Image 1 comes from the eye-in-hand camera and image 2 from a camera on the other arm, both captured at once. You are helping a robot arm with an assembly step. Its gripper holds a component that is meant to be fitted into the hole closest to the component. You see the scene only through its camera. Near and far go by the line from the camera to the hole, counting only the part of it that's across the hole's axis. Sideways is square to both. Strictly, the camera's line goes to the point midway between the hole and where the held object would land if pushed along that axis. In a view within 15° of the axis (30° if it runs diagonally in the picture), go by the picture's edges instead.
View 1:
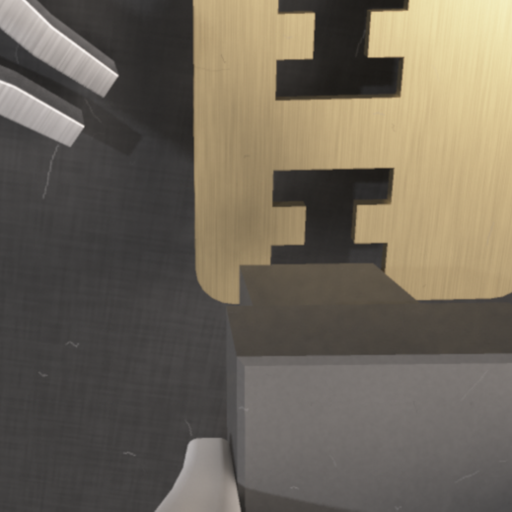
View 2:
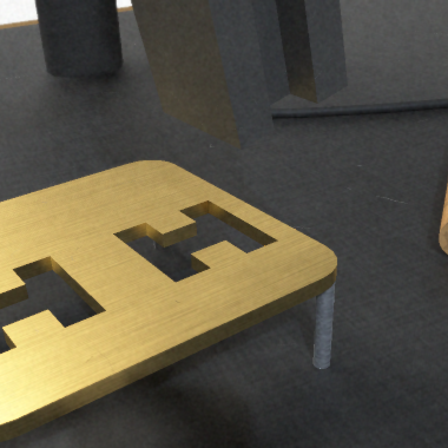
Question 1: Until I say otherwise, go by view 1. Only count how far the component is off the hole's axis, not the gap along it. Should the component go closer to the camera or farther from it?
Closer
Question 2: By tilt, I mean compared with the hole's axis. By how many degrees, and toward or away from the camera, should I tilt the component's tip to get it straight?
13 degrees, toward the camera.
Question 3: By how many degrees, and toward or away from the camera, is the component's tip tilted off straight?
13 degrees, away from the camera.
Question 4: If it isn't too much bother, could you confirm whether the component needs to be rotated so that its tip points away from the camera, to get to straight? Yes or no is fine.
No
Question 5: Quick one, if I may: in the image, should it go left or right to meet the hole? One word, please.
right
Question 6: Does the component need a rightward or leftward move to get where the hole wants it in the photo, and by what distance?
Rightward, 17 mm
